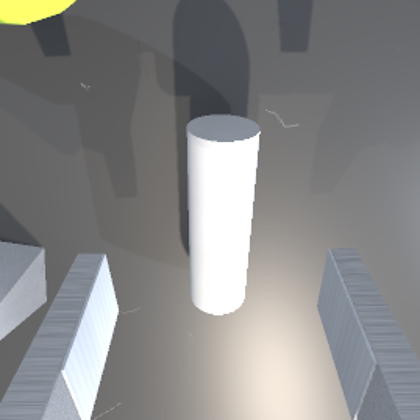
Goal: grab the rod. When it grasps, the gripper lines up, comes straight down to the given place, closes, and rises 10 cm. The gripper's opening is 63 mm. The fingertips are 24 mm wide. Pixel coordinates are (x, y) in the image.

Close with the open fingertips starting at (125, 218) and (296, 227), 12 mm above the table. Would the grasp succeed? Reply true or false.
true
